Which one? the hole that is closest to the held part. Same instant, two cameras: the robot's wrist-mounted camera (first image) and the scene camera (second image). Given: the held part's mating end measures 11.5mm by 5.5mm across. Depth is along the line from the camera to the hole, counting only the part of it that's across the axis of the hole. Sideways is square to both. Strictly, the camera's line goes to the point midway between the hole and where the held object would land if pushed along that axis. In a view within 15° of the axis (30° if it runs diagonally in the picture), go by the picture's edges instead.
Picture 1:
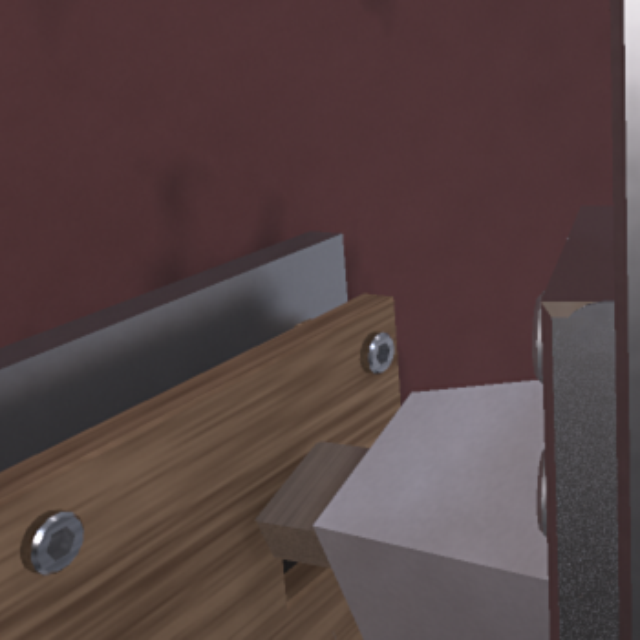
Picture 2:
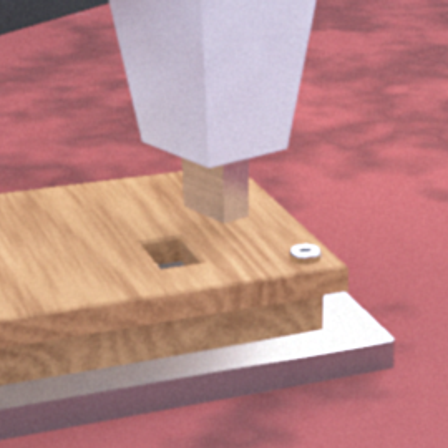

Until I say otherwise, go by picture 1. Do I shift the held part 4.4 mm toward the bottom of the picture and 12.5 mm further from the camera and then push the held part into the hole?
No. Turn the held part 20° clockwise, as seen from its back end. Then make that move, and slide it straight in.
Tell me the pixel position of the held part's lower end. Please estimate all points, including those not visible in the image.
(294, 497)
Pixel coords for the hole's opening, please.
(324, 545)
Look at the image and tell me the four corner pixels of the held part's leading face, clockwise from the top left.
(315, 443), (330, 477), (271, 553), (255, 519)
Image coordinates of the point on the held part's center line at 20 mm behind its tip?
(453, 523)
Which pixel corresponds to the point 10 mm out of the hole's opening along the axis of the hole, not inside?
(396, 559)
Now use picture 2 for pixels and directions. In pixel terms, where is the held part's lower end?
(216, 211)
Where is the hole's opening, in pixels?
(170, 251)
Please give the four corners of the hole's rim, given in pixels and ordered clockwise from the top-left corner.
(139, 241), (180, 235), (202, 262), (161, 268)
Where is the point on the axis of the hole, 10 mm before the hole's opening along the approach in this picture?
(167, 195)
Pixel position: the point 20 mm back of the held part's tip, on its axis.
(213, 99)
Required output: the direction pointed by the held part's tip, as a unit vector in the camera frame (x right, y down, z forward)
[-0.03, 0.89, 0.45]
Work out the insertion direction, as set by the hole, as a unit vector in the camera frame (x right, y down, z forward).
[-0.01, 0.89, 0.46]
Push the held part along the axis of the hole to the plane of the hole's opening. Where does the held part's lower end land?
(216, 228)
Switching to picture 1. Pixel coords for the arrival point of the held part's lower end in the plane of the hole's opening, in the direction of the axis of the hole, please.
(272, 493)
